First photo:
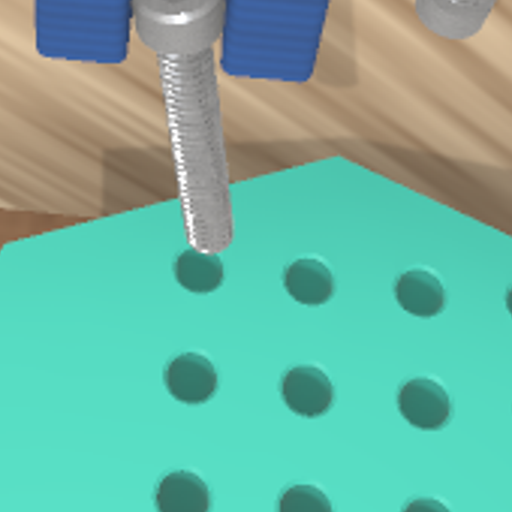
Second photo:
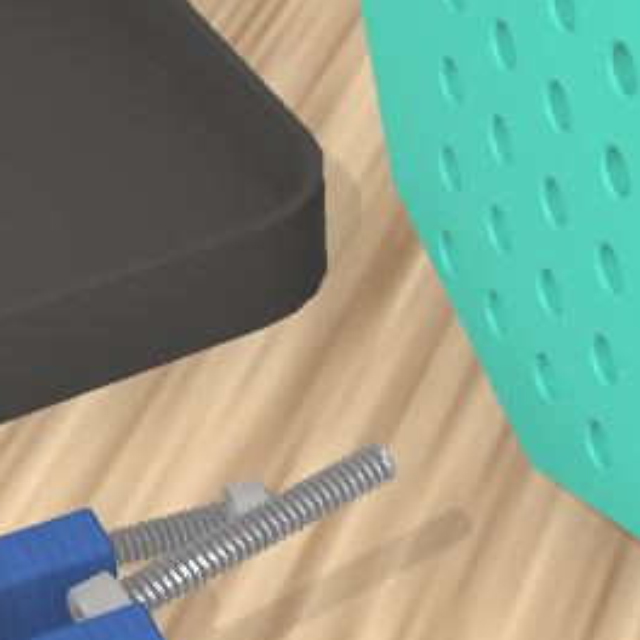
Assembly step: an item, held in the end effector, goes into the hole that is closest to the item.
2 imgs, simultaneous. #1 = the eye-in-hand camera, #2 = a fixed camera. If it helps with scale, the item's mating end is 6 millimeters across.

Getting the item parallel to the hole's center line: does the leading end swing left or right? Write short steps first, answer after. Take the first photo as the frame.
Leading end at [210, 234]
30 mm back along its center line: [188, 80]
If it were straight, that would be at [230, 105]
The difference has a component of 45.5 px left
At about 9.56 px/mm, that's 45.5 / 9.56 = 4.8 mm
Its back end leans asin(4.8 / 30) = 9° that way, so its leading end points right
So: left
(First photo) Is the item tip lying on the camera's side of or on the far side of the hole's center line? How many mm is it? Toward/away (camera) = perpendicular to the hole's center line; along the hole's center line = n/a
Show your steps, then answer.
The first photo: leading end at [210, 234], hole at [192, 375]
The second photo: leading end at [384, 459], hole at [602, 360]
Let g be the gap along the axis, d the offset away from the first photo's camera, and s the offset to the right in the first photo
s ≈ -0.6 mm
In the first photo it looks 16.4 mm out along the axis: 0.35 g + 0.94 d = 16.4
In the second photo it looks 31.7 mm out along the axis: 0.92 g + 0.3 d + 0.25 s = 31.7
Solving: g = 32.9 mm, d = 5.2 mm
So: 5.2 mm to the far side
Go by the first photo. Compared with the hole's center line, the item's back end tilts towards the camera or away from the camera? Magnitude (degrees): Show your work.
Leading end at [210, 234]
30 mm back along its center line: [188, 80]
If it were straight, that would be at [230, 105]
The difference has a component of 19.6 px away from the camera
At about 8.14 px/mm, that's 19.6 / 8.14 = 2.4 mm
Its back end leans asin(2.4 / 30) = 5° that way, so its leading end points towards the camera
So: 5° away
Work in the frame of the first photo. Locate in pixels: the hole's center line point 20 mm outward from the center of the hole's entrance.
[201, 317]
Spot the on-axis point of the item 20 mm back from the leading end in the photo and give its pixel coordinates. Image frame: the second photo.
[256, 529]
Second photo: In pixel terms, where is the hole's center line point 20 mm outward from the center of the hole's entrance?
[472, 402]
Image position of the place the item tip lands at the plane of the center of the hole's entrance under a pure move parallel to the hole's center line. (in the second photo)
[601, 388]
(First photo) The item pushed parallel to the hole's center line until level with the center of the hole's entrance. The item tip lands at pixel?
[193, 339]
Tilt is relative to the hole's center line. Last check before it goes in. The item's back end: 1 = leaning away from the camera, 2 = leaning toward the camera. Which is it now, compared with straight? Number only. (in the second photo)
2
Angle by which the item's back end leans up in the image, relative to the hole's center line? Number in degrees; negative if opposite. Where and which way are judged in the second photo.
-10
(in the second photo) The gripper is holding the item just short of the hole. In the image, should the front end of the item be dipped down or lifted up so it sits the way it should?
down
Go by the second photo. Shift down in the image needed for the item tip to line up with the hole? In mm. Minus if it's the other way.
-3.7
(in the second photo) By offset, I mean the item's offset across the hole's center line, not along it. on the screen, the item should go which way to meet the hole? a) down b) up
b
